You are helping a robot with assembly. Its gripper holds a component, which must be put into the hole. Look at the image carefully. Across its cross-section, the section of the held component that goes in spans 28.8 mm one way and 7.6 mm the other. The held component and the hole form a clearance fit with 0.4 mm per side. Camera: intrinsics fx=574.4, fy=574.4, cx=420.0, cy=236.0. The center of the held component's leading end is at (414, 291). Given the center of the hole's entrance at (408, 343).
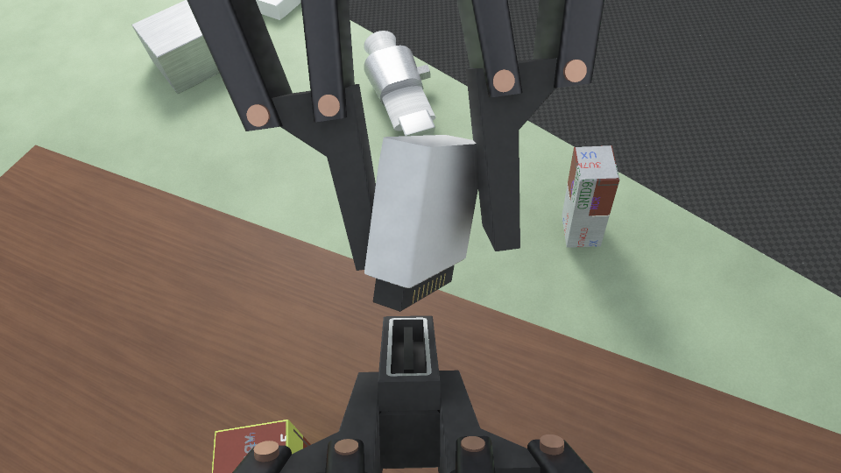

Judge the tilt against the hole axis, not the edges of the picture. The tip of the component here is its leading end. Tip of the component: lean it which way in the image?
Right
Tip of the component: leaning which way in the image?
Left
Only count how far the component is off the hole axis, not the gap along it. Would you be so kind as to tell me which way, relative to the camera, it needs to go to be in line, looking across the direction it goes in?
Toward the camera
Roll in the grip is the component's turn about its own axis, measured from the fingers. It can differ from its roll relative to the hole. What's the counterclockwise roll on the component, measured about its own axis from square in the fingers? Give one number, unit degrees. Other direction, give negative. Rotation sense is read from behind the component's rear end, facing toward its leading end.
-29
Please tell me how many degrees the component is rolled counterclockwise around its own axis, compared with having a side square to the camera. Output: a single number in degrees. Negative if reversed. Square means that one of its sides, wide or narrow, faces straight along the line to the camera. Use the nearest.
-25
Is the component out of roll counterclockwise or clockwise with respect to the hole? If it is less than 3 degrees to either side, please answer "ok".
Clockwise
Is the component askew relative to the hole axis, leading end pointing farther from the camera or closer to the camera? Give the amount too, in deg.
Closer, 1 degree
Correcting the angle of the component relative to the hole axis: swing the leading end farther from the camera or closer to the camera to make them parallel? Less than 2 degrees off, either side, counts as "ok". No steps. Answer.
ok
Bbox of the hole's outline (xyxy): [390, 319, 427, 374]
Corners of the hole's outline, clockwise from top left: (392, 319), (423, 319), (427, 373), (390, 374)
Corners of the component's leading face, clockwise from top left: (372, 302), (426, 274), (451, 282), (400, 312)
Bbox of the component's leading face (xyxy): [372, 274, 451, 312]
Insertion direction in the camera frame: [0.01, 0.96, 0.28]
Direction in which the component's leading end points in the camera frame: [-0.15, 0.95, 0.26]
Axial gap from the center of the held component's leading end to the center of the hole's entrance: 12 mm
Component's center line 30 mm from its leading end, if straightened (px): (413, 174)
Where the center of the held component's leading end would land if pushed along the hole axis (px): (415, 335)
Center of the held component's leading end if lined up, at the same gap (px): (407, 299)
